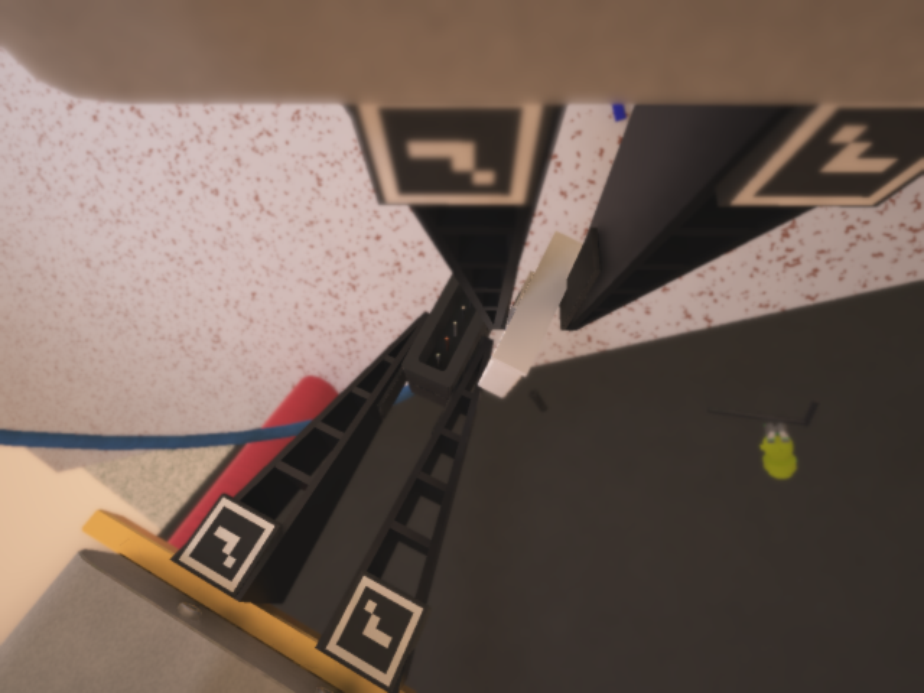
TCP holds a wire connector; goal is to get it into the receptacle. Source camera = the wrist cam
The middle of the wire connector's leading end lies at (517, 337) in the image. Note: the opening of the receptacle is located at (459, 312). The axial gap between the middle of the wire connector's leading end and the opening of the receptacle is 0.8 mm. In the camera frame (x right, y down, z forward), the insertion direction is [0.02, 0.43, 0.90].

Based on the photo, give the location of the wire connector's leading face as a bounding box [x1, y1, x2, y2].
[477, 281, 553, 399]
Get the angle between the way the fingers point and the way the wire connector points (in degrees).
8.5°
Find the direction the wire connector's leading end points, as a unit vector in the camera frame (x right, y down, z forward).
[-0.12, 0.37, 0.92]
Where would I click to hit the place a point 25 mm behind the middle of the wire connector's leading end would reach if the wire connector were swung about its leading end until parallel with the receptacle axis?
(526, 295)
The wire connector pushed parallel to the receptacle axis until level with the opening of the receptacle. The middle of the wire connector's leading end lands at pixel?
(516, 338)
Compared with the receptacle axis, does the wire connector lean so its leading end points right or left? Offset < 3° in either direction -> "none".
left
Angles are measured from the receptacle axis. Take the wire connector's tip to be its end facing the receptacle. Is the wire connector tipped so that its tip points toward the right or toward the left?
Its tip points toward the left.
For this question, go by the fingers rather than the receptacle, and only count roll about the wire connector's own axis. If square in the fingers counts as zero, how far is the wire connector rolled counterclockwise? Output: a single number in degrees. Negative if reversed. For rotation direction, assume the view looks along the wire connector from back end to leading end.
-25.4
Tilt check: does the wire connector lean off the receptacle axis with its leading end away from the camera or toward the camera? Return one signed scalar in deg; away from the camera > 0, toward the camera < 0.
3.1
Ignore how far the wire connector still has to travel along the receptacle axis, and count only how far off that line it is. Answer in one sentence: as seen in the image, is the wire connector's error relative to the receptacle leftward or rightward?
Its error is rightward.
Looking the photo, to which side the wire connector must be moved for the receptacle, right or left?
Left
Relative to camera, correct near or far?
Far
